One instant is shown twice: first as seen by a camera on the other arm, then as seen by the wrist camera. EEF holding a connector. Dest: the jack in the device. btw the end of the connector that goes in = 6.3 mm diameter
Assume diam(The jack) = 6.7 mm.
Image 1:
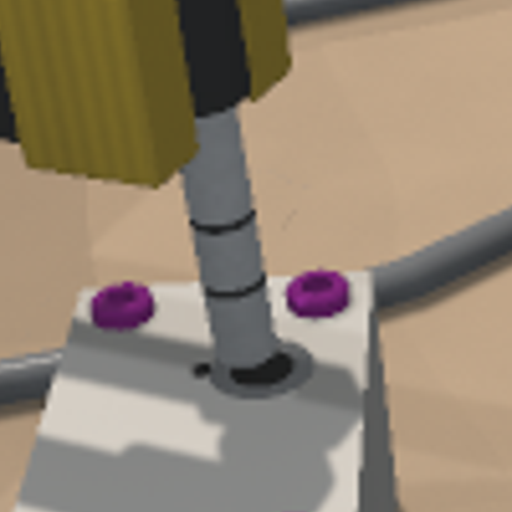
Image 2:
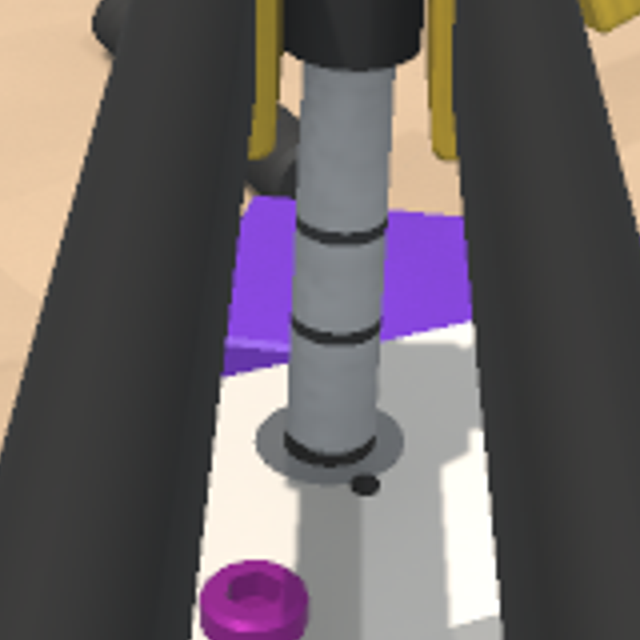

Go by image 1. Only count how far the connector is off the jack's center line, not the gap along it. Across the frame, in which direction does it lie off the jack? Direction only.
left
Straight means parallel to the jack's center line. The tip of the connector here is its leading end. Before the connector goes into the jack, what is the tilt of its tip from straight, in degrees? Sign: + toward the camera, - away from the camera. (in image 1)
-2°
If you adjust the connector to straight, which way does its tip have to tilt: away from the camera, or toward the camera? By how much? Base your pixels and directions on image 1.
Toward the camera, 2 degrees
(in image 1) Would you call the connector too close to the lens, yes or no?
No
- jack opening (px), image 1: [262, 368]
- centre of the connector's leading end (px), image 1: [247, 356]
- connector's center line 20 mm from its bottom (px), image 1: [216, 185]
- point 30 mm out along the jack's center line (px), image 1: [221, 101]
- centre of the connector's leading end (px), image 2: [330, 437]
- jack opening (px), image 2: [329, 440]
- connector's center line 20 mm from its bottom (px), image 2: [343, 177]
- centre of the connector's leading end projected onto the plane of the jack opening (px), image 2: [330, 452]
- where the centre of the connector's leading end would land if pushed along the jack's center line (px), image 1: [248, 366]
